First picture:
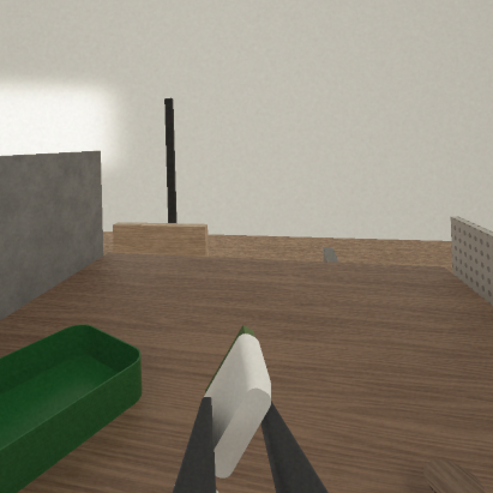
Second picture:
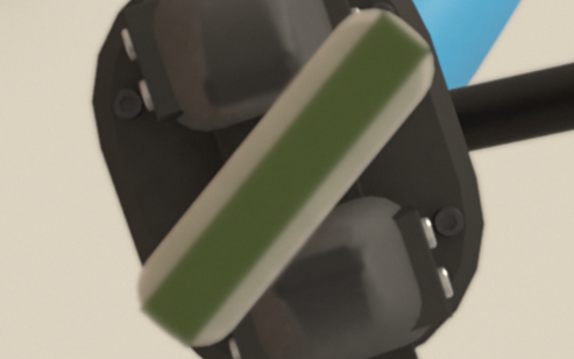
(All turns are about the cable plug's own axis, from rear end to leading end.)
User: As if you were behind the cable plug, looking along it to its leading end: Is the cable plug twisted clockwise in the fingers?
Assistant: Yes

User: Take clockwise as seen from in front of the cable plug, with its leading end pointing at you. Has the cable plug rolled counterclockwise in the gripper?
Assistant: Yes
